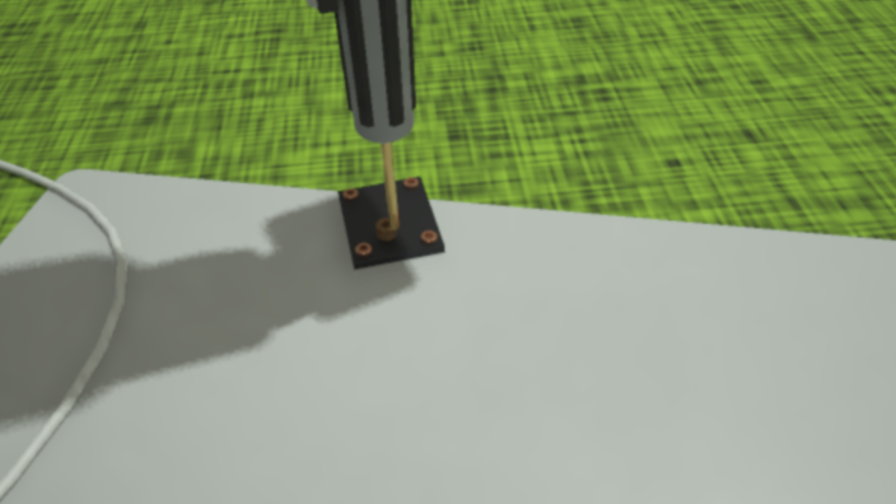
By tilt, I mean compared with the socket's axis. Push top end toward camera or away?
away
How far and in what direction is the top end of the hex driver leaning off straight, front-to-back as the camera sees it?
8° toward the camera
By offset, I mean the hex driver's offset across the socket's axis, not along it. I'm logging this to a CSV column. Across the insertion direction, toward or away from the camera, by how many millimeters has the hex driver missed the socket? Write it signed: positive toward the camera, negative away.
7.2
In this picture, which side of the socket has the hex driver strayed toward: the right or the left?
It has strayed toward the right.
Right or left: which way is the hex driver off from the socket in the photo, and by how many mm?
Right, 3.4 mm
